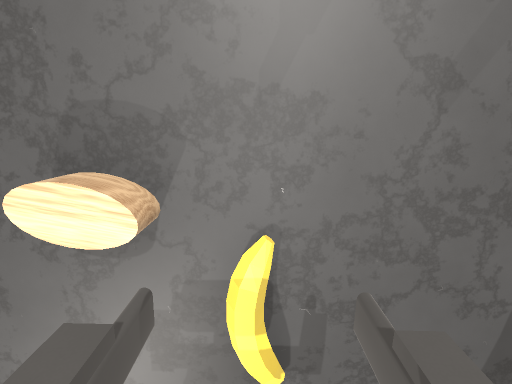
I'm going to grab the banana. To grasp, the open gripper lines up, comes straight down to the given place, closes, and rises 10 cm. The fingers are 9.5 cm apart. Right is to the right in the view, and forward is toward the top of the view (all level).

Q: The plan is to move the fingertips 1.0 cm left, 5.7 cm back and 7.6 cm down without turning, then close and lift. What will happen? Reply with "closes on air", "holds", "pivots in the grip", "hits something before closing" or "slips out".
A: holds

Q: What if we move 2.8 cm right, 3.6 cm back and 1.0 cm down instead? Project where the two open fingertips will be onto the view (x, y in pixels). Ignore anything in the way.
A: (219, 354) and (394, 358)

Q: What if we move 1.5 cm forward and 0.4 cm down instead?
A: (155, 274) and (353, 279)
